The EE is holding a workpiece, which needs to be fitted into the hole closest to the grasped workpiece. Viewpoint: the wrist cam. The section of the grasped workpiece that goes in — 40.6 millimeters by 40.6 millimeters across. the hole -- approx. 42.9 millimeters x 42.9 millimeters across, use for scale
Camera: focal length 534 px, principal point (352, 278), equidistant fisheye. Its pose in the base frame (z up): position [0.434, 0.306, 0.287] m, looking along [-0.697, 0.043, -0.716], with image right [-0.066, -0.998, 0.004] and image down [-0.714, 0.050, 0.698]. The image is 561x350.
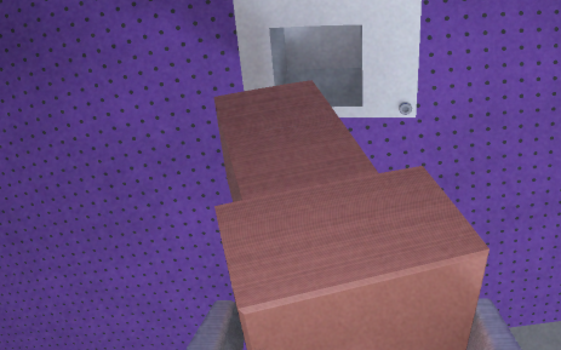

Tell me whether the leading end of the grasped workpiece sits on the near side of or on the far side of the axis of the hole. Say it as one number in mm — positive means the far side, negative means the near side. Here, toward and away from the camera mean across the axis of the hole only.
16
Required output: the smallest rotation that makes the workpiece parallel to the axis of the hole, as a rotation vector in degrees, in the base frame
[-18, 1, 0]
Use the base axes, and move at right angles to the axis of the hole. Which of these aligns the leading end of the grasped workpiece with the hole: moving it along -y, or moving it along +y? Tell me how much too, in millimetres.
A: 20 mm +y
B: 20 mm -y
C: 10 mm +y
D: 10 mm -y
B
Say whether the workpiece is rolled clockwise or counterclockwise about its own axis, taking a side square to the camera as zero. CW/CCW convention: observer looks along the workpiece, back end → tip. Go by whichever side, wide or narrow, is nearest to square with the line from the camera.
clockwise
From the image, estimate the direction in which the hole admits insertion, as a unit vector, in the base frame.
[0.00, 0.00, -1.00]
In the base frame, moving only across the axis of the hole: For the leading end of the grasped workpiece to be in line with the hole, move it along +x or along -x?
+x
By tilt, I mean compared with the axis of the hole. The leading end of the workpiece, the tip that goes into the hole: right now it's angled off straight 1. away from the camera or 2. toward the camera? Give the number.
1
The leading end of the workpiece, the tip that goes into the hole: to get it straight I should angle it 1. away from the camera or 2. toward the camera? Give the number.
2
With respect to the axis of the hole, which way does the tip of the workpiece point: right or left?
left
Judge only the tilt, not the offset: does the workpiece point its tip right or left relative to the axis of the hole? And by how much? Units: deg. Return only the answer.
left, 18°
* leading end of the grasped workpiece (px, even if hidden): (267, 130)
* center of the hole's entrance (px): (317, 67)
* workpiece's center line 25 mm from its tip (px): (279, 158)
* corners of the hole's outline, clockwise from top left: (269, 28), (362, 24), (362, 106), (276, 108)
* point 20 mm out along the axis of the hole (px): (315, 84)
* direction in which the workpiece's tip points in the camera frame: [-0.32, -0.65, 0.69]
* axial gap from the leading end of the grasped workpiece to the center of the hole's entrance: 42 mm
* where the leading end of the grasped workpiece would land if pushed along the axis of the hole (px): (278, 90)
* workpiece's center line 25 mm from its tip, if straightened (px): (259, 160)
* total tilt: 18°
